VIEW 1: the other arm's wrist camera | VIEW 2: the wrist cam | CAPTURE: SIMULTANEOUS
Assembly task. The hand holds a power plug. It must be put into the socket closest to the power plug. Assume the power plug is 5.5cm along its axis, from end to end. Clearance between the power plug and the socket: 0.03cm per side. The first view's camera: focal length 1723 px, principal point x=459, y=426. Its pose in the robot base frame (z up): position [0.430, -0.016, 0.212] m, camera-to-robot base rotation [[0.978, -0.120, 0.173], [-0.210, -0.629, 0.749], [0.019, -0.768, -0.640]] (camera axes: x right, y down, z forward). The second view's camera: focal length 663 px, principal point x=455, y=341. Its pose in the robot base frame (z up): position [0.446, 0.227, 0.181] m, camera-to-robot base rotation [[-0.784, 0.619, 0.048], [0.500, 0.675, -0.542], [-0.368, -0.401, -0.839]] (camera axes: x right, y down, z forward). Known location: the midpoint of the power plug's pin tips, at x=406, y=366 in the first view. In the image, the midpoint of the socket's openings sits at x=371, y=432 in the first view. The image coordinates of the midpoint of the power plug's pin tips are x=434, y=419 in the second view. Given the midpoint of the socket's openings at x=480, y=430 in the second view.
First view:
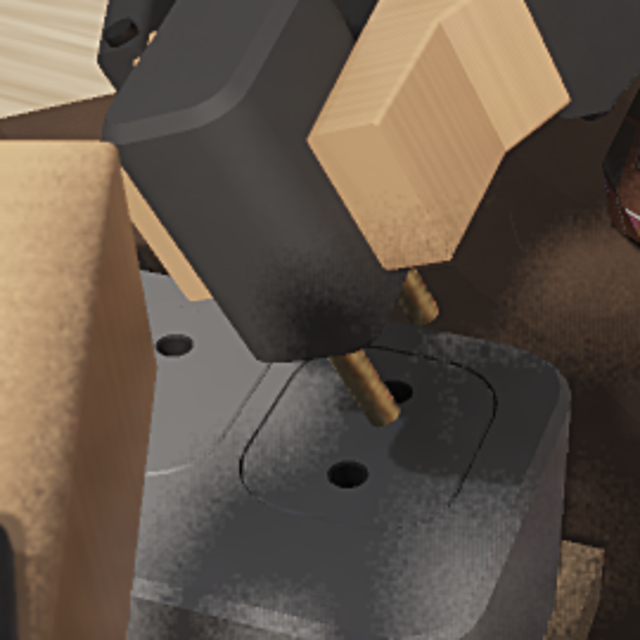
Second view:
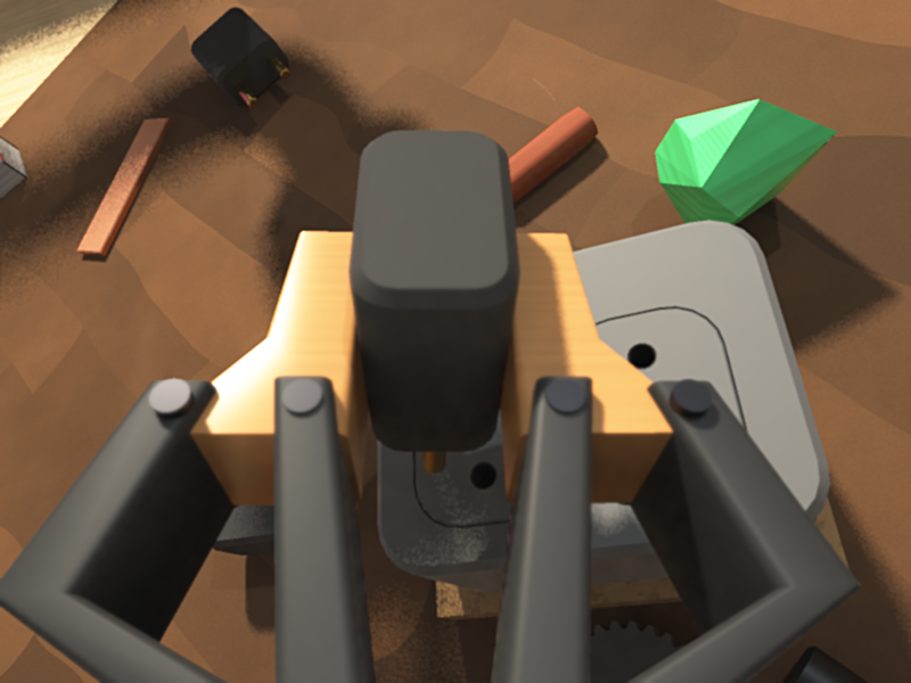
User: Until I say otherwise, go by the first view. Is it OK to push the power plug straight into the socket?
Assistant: Not yet. Tilt the power plug's rear end 25° to the right, pivoting on its tip. Shift the power plug 5 mm to the left and 1 mm away from the viewer. Then push it straight in.
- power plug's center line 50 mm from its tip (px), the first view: x=224, y=72
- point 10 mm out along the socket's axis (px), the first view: x=370, y=376
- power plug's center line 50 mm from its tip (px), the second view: x=434, y=230
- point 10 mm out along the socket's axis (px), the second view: x=463, y=415
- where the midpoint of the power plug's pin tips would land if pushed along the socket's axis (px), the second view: x=457, y=437
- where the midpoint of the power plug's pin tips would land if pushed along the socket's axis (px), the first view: x=406, y=436

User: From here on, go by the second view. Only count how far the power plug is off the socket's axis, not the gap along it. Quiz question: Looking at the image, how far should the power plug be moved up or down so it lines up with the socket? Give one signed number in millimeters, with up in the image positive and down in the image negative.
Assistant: +1 mm

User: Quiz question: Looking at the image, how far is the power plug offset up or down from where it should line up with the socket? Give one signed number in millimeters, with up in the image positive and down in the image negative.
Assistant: -1 mm
